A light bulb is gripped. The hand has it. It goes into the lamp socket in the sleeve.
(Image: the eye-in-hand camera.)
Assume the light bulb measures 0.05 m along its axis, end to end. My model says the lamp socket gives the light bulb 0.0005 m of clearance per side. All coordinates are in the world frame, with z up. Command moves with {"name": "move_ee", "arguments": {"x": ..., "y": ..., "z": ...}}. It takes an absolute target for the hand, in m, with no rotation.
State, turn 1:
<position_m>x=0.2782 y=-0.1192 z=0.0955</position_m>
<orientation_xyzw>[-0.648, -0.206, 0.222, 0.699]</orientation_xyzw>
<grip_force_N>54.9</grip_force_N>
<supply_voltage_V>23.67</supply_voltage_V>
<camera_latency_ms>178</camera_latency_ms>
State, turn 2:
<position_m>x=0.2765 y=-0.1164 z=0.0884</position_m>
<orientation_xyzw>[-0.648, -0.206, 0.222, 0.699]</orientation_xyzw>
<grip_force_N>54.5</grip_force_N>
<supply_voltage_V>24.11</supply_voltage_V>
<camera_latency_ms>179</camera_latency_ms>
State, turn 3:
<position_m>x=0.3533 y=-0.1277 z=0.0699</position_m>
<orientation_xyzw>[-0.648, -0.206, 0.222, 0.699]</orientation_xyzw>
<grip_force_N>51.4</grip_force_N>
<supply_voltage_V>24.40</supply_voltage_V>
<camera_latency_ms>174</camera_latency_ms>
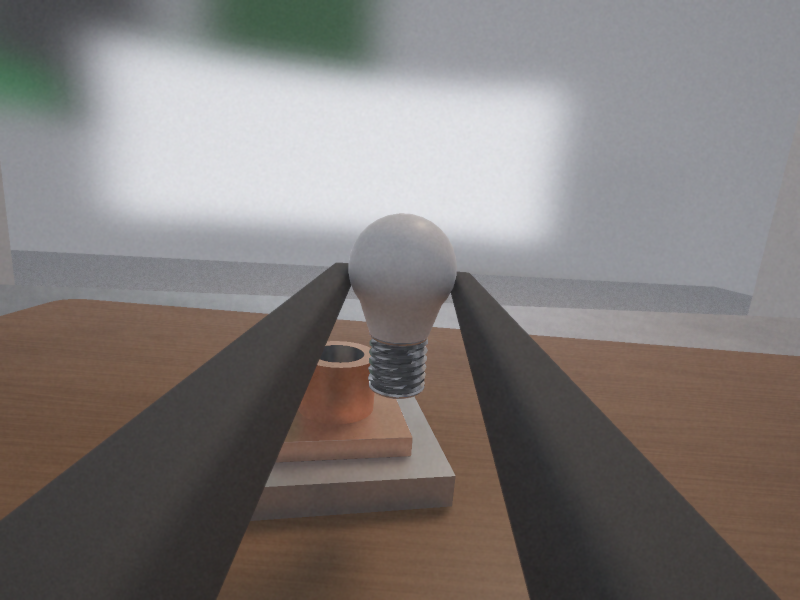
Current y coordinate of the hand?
-0.1277
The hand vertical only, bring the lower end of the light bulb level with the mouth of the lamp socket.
{"name": "move_ee", "arguments": {"x": 0.3533, "y": -0.1277, "z": 0.0693}}
